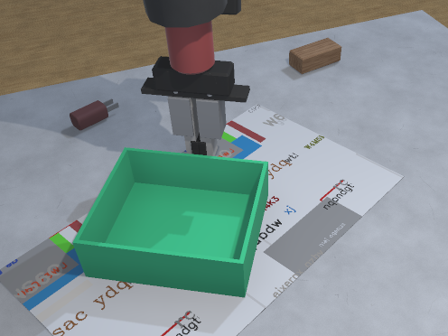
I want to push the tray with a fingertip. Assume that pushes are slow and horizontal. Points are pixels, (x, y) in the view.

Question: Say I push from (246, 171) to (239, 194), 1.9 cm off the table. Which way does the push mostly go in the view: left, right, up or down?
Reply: down

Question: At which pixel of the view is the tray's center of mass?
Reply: (181, 222)

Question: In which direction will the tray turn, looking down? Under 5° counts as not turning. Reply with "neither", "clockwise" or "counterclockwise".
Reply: clockwise
